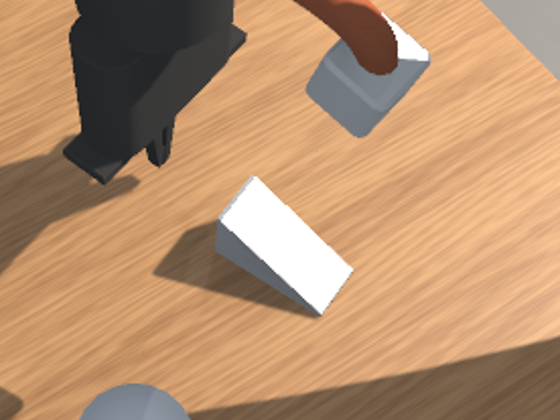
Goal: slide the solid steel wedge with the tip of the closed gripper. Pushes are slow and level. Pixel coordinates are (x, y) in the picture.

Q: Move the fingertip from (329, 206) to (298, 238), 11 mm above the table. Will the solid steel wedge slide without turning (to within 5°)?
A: No
